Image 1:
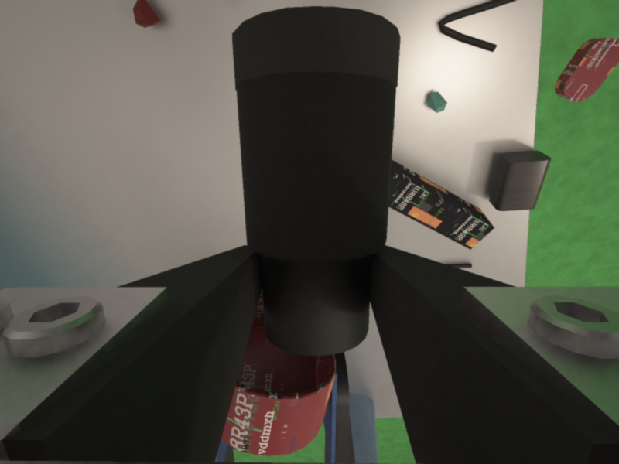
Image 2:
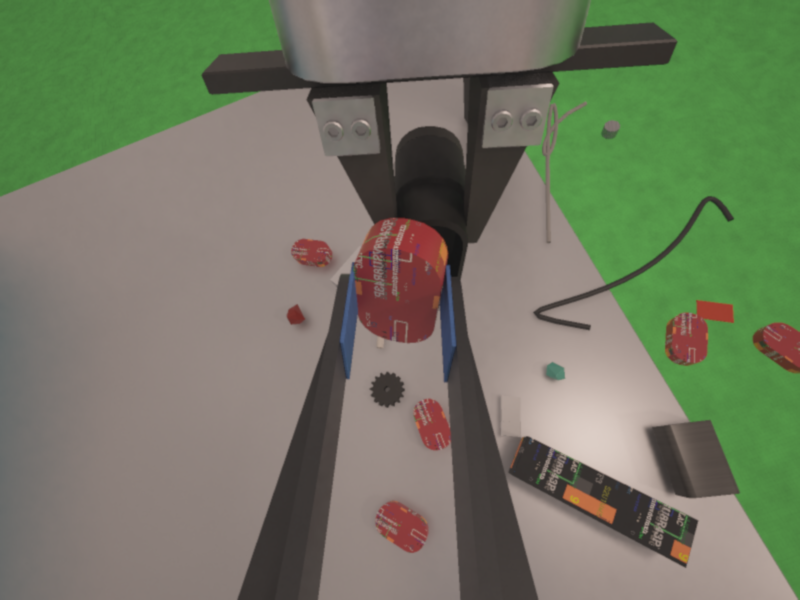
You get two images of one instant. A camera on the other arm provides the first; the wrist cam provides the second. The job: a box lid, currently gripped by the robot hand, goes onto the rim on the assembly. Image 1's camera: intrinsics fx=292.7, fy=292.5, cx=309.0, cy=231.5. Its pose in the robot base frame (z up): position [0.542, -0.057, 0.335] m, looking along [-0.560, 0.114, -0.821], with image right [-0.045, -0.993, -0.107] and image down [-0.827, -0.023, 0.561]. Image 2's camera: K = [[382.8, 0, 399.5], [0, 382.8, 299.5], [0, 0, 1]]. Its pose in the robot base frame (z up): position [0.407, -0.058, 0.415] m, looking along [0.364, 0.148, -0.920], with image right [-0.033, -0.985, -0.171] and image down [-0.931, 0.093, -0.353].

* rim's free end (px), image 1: [312, 302]
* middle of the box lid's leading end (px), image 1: [278, 326]
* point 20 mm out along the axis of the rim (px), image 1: [312, 359]
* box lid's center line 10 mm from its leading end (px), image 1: [272, 354]
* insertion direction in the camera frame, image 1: [-0.01, -0.96, -0.26]
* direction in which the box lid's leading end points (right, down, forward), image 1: [0.19, -0.95, -0.25]
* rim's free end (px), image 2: [430, 266]
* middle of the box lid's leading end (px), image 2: [405, 271]
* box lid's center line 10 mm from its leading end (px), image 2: [399, 290]
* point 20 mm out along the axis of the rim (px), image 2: [431, 305]
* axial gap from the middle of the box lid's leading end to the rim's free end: 6 mm
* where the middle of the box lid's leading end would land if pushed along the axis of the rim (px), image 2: [405, 261]
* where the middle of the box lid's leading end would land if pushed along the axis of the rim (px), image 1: [277, 308]
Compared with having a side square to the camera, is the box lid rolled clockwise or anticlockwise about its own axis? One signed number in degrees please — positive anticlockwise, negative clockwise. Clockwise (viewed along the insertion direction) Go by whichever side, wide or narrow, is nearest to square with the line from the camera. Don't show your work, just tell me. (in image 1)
-5
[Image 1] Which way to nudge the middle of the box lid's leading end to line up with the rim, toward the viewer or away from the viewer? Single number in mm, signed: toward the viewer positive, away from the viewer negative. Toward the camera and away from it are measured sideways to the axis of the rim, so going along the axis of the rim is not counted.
-3
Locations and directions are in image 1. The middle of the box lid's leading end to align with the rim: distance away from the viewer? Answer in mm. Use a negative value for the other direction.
3
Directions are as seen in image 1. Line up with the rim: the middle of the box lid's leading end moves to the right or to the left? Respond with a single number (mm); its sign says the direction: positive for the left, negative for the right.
-10
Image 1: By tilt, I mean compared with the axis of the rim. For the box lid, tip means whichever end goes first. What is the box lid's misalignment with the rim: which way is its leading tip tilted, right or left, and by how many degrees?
Right, 11 degrees
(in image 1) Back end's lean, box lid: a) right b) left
b
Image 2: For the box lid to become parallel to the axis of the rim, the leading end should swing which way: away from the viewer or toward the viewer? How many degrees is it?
0 degrees
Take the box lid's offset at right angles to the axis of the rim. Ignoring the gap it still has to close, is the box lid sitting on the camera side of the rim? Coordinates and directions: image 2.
Yes
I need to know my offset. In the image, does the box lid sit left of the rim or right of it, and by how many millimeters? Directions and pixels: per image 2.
Left of it, 10 mm
